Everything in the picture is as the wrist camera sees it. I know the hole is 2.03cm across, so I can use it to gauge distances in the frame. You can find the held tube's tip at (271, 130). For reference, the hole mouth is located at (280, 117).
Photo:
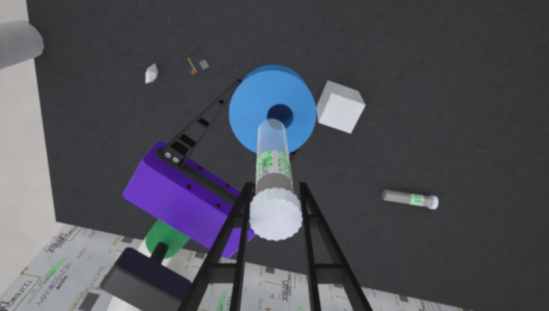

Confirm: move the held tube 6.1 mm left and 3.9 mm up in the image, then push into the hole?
Not yet. That move goes the wrong way. Tilt the held tube's back end 8.7 deg up in the image, pivoting on its tip. Shift the held tube 6.1 mm right and 3.9 mm up in the image. Then guide it straight in.
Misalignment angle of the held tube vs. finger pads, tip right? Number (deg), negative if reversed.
-1.9
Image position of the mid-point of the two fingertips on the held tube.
(275, 185)
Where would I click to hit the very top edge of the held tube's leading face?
(271, 119)
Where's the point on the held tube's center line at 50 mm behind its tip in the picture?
(273, 168)
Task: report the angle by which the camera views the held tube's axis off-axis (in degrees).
24.7 deg
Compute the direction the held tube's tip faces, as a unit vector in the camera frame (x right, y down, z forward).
[-0.03, -0.48, 0.87]
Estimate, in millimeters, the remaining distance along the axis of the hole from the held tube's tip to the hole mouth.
Can't tell exactly from nearly end-on: roughly 6 to 32 mm. A side view would settle it.
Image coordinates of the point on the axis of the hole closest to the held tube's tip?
(280, 125)
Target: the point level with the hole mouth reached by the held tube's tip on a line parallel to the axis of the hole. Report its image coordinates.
(272, 122)
